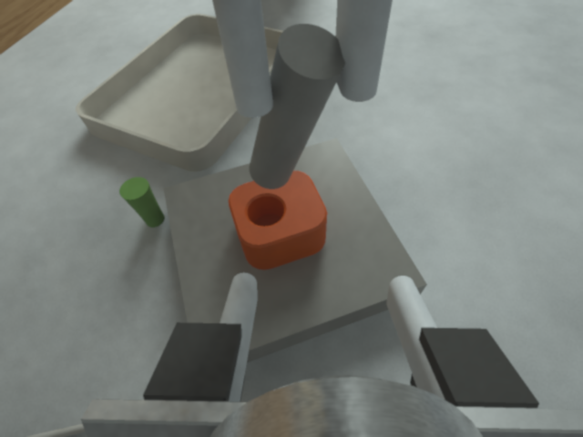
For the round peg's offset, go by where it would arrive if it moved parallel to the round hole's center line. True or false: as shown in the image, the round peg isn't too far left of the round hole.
True

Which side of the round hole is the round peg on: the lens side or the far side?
the lens side

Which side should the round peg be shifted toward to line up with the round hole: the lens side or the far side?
the far side

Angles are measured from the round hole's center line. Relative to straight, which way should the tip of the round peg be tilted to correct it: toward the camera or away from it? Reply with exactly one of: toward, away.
toward

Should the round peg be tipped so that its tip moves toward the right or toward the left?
Its tip should move toward the right.

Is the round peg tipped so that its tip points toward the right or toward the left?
Its tip points toward the left.
